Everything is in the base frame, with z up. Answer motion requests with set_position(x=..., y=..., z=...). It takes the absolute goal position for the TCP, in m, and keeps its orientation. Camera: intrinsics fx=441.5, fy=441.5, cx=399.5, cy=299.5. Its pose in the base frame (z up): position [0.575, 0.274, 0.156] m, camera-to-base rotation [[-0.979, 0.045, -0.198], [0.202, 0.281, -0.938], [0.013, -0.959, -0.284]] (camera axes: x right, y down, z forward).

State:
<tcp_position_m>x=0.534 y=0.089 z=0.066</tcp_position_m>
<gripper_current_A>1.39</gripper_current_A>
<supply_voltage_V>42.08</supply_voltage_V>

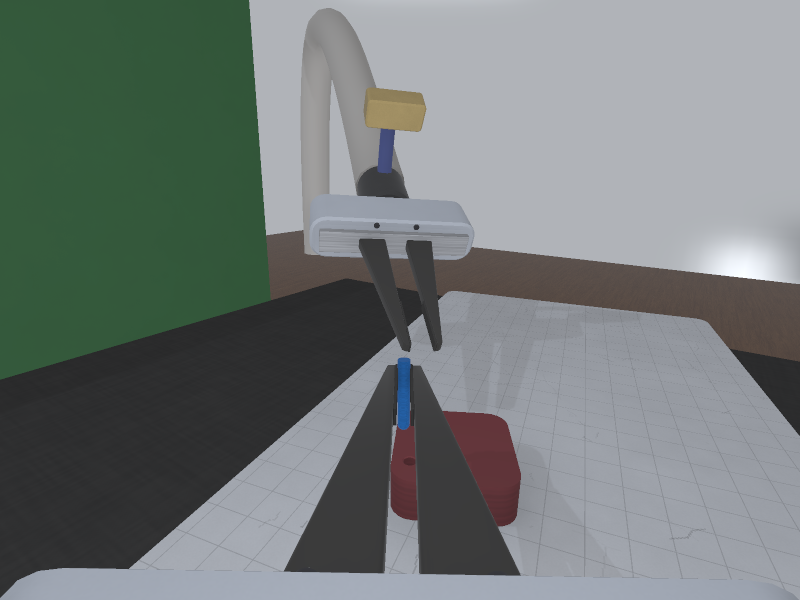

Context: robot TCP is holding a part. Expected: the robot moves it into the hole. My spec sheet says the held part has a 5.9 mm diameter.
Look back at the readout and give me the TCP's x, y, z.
x=0.534 y=0.089 z=0.066

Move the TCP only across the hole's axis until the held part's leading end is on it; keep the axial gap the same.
set_position(x=0.531, y=0.090, z=0.066)
